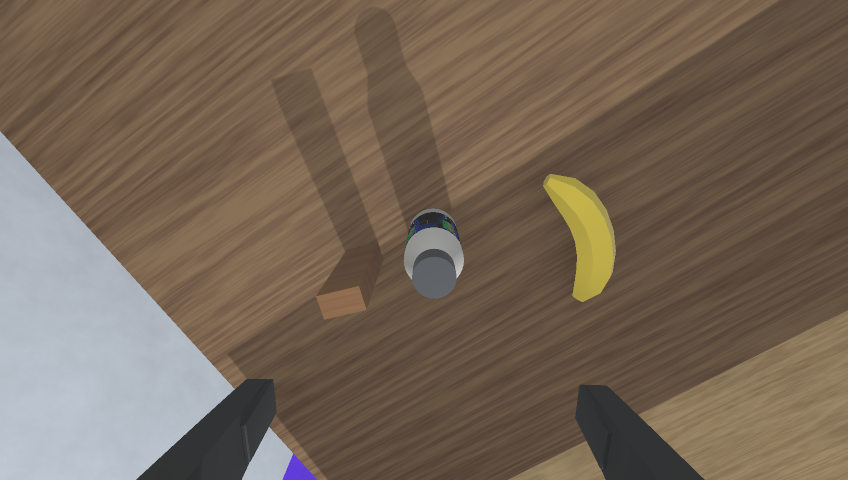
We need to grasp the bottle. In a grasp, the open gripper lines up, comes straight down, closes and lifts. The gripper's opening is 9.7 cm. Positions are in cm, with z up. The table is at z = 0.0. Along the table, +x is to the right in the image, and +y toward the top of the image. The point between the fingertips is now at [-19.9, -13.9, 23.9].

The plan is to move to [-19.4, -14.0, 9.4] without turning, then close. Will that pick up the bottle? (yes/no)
yes

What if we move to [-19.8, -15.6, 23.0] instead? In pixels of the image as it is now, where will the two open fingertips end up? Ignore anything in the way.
[291, 419] and [563, 424]

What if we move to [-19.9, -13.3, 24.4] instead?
[267, 388] and [585, 393]

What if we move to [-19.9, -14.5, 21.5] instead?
[300, 365] and [552, 370]

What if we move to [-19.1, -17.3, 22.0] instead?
[322, 435] and [570, 440]

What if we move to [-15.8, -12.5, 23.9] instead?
[402, 357] and [715, 362]

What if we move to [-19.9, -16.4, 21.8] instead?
[302, 412] and [550, 417]

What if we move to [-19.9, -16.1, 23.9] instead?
[282, 450] and [570, 456]
